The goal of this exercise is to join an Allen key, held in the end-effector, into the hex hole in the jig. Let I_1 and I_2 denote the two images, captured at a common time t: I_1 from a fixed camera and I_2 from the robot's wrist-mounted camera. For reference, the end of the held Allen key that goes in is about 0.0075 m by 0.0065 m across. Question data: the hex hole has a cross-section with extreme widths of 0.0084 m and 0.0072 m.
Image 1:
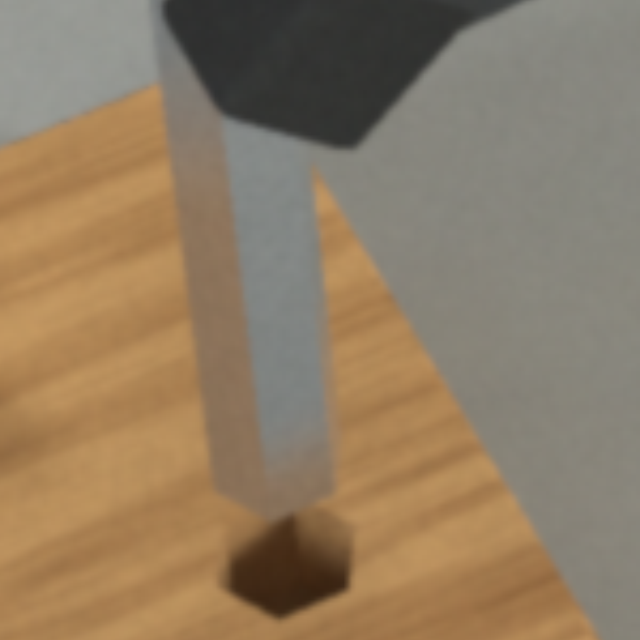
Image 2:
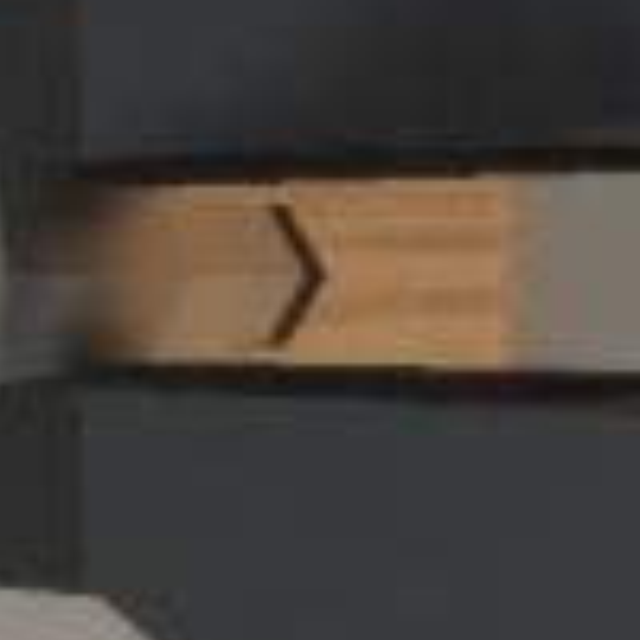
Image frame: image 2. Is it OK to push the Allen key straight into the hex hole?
Yes. It's lined up and straight, so push it straight in.
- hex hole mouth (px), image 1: (285,555)
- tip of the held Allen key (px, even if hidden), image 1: (278,468)
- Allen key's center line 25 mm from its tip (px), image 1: (243,182)
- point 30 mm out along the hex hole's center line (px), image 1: (244,218)
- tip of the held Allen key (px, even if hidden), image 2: (228,273)
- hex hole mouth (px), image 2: (244,275)
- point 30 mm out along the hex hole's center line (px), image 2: (160,275)
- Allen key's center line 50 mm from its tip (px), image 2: (55,274)
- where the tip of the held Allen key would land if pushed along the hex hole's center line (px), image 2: (248,274)
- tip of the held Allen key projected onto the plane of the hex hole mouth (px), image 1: (288,553)
